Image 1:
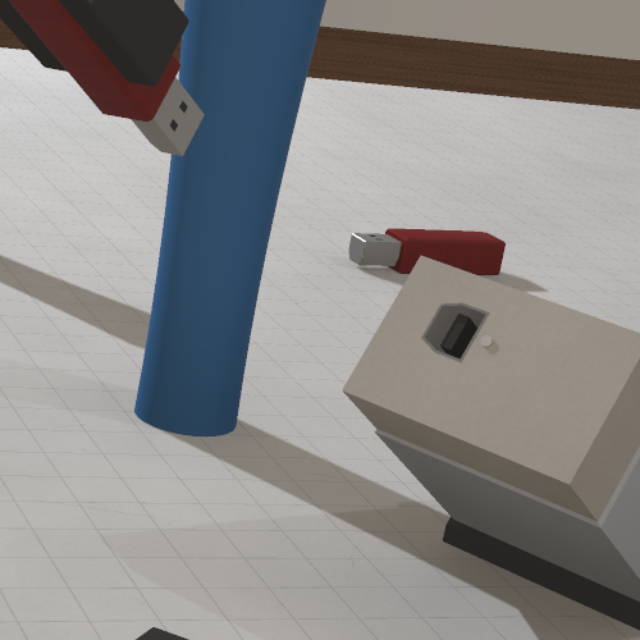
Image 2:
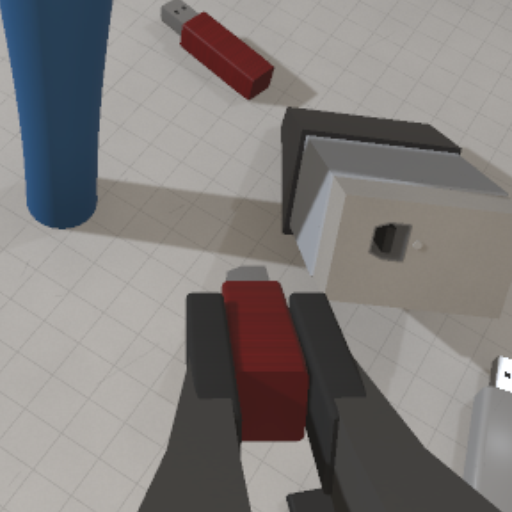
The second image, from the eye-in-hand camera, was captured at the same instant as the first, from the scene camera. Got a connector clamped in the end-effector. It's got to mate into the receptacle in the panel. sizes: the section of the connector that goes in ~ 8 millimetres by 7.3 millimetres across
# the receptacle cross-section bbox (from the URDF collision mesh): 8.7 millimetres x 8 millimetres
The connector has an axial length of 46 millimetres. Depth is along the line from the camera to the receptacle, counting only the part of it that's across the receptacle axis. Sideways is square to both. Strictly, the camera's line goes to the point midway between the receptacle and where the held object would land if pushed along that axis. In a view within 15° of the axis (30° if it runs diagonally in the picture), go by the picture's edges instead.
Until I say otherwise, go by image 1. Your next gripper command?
Turn the connector 6.9 deg clockwise, as seen from its back end. Shift the connector 14.9 mm to the right and 35.7 mm toward the viewer. Then push it straight in.
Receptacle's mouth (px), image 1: (453, 329)
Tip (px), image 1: (176, 132)
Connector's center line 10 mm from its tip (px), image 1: (148, 97)
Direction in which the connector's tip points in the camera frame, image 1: [0.42, 0.47, 0.78]
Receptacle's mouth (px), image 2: (389, 241)
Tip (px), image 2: (245, 285)
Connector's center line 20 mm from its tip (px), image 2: (254, 328)
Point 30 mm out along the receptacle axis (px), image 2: (425, 293)
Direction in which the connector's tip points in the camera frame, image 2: [-0.01, -0.39, 0.92]
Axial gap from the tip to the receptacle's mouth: 40.3 mm
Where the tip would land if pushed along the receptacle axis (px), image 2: (230, 216)
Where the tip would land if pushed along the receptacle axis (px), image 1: (278, 253)
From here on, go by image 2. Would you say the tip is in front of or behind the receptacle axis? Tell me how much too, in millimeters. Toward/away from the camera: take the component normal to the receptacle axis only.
23.2 mm in front
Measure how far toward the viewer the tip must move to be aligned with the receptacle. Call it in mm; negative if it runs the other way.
-23.2
